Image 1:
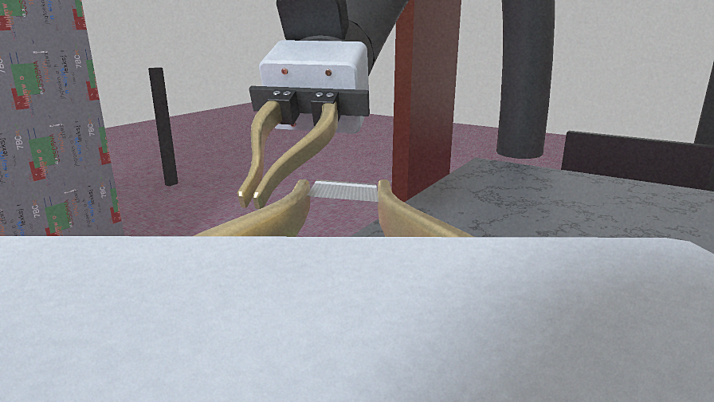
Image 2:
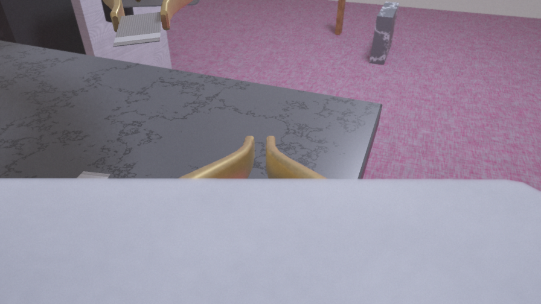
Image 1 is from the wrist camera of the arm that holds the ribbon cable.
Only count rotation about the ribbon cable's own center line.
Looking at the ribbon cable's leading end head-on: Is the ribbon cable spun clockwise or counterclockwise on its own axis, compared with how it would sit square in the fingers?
Counterclockwise
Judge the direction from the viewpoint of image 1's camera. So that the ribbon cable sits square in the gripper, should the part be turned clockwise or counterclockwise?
Counterclockwise
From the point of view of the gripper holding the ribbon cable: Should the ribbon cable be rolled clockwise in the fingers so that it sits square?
No
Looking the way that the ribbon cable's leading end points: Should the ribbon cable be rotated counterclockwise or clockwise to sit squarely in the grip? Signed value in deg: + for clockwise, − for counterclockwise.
-4
